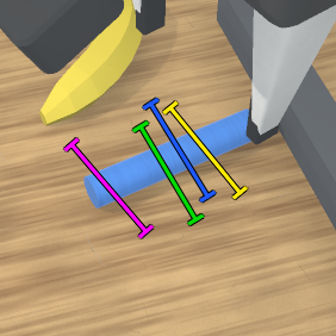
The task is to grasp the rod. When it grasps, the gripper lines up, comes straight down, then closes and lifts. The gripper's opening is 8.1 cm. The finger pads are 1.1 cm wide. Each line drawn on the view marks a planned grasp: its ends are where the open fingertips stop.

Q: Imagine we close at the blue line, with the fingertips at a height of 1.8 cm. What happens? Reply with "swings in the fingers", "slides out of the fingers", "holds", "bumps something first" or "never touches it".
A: slides out of the fingers
